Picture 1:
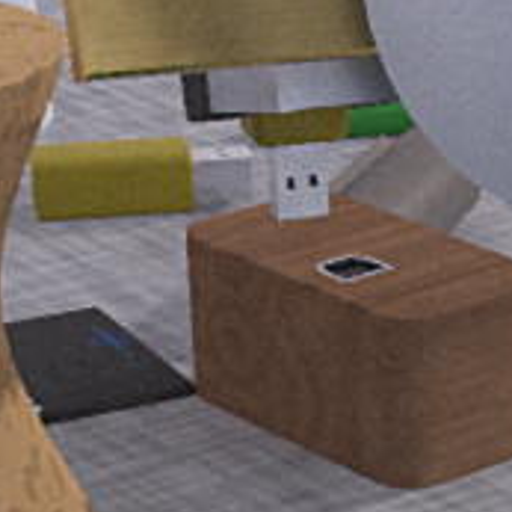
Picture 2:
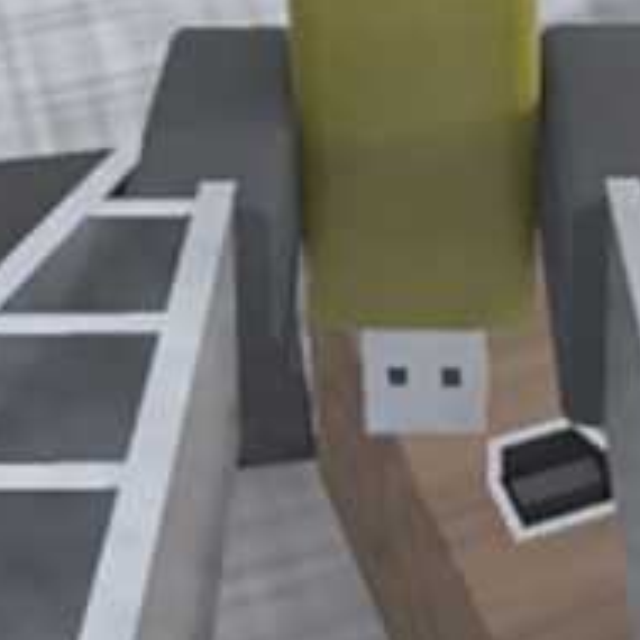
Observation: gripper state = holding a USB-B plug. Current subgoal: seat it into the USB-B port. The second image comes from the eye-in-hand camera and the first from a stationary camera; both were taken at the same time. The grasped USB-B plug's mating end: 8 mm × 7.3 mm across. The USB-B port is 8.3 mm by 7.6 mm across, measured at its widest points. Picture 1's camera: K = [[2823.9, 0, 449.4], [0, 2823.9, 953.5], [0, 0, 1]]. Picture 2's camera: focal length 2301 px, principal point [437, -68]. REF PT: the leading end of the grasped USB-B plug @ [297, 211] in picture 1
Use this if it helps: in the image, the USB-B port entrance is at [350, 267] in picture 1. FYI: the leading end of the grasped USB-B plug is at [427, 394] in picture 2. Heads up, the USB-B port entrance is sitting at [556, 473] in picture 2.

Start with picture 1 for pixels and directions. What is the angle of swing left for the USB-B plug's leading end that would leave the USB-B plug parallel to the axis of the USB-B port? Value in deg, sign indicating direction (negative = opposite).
0
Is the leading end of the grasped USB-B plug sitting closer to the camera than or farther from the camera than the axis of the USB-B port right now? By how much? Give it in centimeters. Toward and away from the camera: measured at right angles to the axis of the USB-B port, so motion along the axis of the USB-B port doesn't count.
0.5 cm closer
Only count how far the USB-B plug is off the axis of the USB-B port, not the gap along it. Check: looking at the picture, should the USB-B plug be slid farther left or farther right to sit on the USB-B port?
Farther right
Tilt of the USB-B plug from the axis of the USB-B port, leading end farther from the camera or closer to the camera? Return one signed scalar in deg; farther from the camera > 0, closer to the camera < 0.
0
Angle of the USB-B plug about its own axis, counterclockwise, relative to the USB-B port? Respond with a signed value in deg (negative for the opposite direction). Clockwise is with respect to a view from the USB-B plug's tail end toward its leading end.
-22
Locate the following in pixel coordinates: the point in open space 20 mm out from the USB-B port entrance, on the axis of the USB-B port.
[347, 140]
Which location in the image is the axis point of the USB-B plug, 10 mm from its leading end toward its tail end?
[294, 147]
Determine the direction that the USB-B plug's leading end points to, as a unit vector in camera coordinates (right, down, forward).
[0.01, 0.84, 0.54]
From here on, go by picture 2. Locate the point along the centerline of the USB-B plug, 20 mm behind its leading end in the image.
[421, 178]
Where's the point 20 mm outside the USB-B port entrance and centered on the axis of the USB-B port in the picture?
[560, 274]
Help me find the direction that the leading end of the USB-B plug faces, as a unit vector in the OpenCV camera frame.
[0.02, 0.81, 0.59]
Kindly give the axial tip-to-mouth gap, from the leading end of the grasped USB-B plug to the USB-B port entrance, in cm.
1.1
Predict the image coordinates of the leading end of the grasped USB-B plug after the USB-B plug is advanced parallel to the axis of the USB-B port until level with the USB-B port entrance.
[430, 496]
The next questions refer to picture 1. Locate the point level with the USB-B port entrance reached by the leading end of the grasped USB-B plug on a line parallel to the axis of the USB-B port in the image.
[299, 278]
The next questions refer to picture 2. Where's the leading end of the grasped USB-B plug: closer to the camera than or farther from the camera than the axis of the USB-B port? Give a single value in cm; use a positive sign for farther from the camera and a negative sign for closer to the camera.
-0.2
